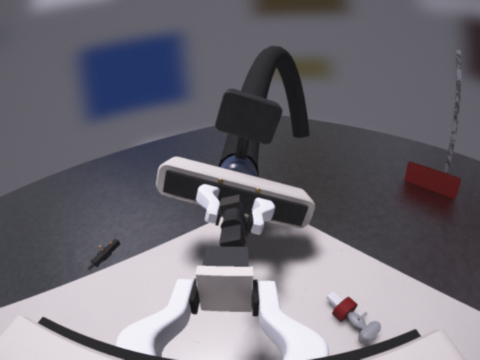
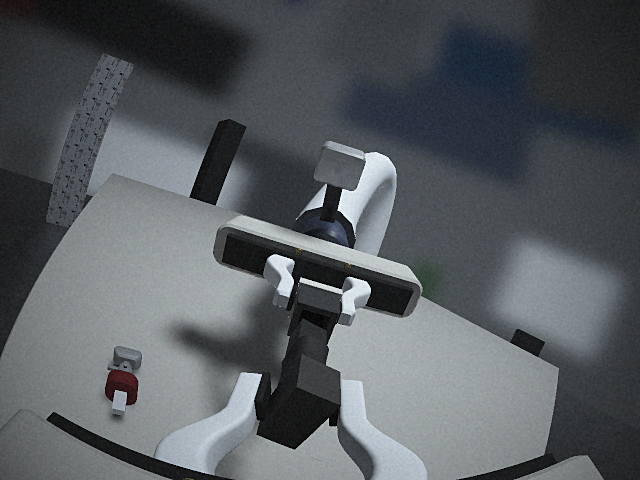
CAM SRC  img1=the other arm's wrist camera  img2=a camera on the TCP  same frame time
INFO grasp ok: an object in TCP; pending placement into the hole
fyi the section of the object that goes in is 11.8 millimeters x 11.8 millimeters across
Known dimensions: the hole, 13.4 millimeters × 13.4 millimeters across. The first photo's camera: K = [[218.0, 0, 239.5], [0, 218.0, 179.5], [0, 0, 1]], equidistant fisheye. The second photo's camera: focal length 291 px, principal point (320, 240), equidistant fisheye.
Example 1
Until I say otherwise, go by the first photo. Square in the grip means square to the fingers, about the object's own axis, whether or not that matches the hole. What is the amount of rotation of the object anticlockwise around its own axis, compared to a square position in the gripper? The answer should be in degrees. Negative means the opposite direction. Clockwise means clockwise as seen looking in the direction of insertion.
-28
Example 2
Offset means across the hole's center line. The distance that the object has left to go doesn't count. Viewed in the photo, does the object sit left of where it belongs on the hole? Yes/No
No
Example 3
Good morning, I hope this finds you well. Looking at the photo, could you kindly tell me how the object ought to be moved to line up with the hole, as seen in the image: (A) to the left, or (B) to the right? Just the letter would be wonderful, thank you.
A
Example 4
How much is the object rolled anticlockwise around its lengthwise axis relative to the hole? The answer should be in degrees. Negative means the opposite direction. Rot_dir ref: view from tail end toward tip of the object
-13
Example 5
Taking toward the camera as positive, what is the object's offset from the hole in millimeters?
1.4 mm
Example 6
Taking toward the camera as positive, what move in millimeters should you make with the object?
-1.4 mm
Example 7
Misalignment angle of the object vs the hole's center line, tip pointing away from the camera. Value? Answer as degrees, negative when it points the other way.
0
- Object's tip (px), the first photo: (232, 249)
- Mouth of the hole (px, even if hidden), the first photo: (228, 262)
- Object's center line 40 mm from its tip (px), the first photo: (234, 218)
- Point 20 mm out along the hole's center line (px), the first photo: (229, 242)
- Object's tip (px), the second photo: (308, 333)
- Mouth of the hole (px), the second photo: (312, 325)
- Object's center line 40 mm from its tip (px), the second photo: (298, 400)
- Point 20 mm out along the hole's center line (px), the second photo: (309, 350)
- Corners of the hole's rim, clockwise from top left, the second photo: (302, 309), (330, 317), (322, 340), (294, 332)
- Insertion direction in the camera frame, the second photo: [0.04, -0.25, 0.97]
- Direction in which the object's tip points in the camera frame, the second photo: [0.04, -0.25, 0.97]
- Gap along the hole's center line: 10.0 mm
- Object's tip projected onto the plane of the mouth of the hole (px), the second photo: (309, 321)
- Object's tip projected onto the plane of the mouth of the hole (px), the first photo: (231, 260)
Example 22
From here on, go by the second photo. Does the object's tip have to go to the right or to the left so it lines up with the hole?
Right
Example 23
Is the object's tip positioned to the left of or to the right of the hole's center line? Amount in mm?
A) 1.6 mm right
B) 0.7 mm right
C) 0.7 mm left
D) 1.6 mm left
D
